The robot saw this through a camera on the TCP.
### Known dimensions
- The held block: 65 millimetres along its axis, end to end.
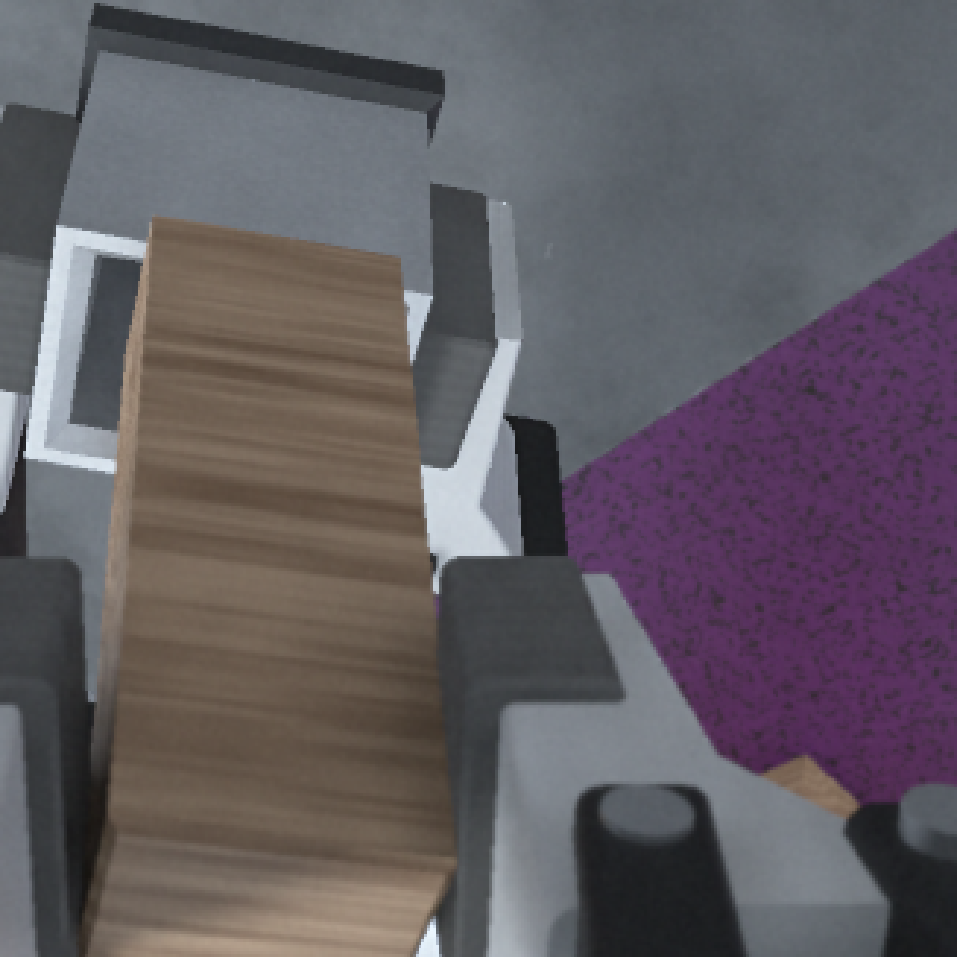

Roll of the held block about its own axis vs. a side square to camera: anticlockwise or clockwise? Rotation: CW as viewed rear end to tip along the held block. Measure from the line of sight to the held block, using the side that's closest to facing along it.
Clockwise

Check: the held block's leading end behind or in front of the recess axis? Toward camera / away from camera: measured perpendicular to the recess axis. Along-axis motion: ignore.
In front

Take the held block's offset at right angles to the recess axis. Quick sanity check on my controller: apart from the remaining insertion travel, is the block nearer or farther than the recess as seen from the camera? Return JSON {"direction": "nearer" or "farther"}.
{"direction": "nearer"}

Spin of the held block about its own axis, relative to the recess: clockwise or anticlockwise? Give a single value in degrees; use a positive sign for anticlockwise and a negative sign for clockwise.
-1

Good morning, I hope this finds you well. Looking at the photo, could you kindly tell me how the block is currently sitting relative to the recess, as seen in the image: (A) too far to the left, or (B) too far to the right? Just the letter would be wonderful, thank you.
B

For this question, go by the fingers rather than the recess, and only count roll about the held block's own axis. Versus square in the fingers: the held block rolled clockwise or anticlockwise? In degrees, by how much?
12° clockwise

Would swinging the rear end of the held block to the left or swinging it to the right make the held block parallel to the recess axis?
Left

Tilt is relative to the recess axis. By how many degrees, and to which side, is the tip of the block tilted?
3° to the left

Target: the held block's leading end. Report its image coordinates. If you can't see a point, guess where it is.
(259, 301)

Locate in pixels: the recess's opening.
(219, 380)

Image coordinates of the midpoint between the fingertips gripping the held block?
(261, 726)

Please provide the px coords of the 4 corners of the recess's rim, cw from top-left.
(92, 266), (383, 320), (335, 484), (65, 436)

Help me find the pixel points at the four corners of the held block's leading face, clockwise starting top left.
(160, 218), (389, 256), (351, 379), (134, 345)

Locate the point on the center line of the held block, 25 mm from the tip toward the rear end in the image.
(259, 490)

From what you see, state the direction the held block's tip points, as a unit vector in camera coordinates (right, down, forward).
[0.00, -0.67, 0.74]

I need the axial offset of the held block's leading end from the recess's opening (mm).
1.4

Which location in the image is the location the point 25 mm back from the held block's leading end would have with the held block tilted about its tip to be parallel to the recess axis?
(242, 488)

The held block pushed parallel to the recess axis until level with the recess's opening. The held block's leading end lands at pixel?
(260, 292)
